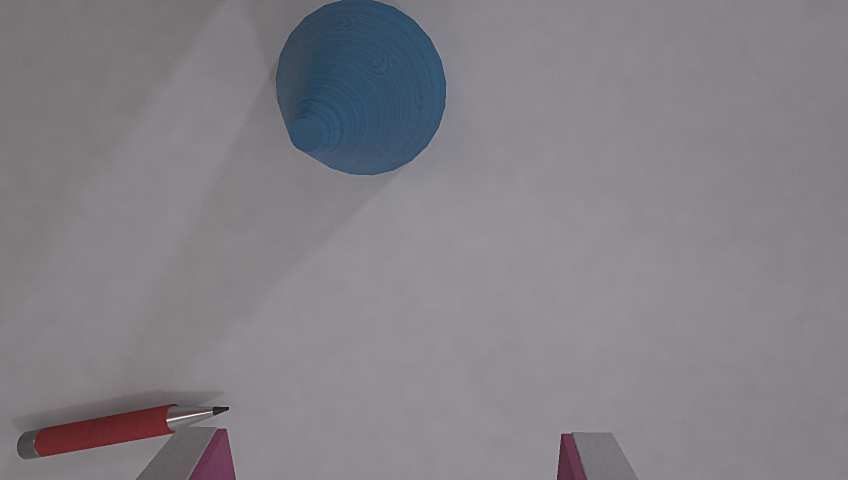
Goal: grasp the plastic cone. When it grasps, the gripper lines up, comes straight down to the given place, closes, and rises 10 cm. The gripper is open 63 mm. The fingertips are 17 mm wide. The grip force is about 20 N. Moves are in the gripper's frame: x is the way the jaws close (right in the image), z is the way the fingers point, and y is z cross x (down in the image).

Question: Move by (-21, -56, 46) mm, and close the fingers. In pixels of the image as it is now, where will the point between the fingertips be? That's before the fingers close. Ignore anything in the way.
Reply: (314, 133)

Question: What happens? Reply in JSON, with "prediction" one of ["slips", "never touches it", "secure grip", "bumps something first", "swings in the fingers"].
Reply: {"prediction": "secure grip"}
